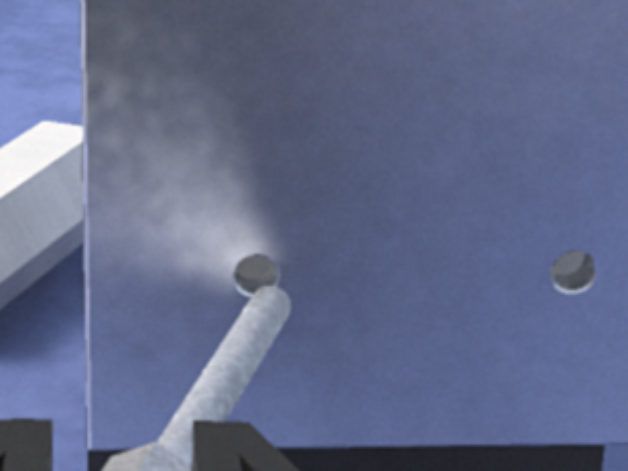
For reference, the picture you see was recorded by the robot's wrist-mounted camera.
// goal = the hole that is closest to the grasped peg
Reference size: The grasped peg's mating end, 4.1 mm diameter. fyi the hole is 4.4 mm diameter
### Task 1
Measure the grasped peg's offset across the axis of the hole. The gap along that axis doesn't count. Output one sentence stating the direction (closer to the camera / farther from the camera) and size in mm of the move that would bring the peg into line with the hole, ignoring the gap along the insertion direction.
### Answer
Move it 2.0 mm closer to the camera.
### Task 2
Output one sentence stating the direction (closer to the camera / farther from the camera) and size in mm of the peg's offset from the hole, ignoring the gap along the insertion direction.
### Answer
The peg is 2.0 mm farther from the camera.
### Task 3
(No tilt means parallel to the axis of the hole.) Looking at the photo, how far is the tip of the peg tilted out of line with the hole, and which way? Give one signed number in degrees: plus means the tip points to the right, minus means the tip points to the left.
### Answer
21°
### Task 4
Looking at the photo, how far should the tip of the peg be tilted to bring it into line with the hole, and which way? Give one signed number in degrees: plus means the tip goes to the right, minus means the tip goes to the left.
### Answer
-21°
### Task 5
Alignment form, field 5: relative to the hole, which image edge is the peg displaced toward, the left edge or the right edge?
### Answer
Right edge
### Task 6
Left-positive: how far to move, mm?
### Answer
0.9 mm
